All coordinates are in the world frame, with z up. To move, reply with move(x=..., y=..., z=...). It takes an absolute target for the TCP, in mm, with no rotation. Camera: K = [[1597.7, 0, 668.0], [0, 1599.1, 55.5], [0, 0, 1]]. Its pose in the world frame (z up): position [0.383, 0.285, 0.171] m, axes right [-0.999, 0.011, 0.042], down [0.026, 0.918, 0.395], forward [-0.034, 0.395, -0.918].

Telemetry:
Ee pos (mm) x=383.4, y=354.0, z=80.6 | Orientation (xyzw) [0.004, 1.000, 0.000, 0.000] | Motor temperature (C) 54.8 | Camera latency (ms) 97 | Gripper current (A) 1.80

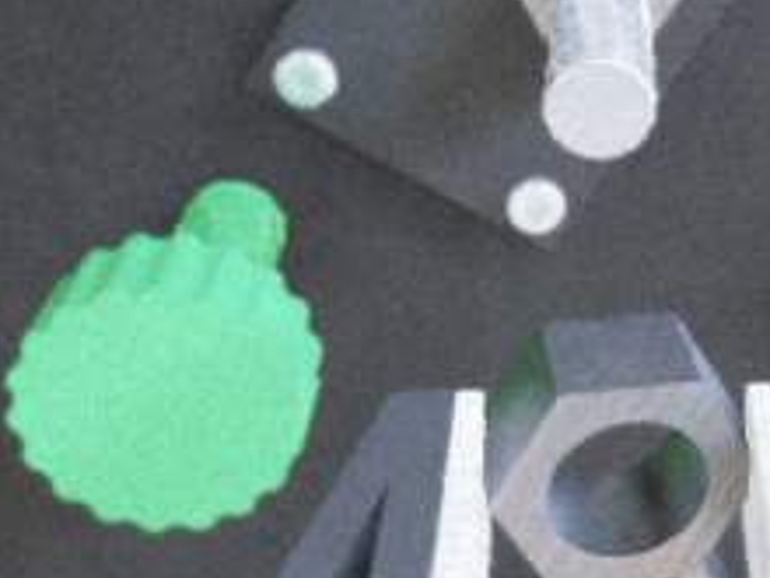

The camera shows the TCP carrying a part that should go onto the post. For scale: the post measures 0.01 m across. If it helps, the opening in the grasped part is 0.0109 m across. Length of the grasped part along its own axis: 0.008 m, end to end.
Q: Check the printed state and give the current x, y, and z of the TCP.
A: x=383.4, y=354.0, z=80.6

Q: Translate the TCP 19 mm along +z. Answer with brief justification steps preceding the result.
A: Now at x=383.4, y=354.0, z=80.6
Move by x=0.0, y=0.0, z=19.0
x: 383.4 + 0.0 = 383.4
y: 354.0 + 0.0 = 354.0
z: 80.6 + 19.0 = 99.6
Answer: move(x=383.4, y=354.0, z=99.6)

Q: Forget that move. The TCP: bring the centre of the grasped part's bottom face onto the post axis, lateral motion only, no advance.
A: move(x=383.4, y=345.8, z=80.6)
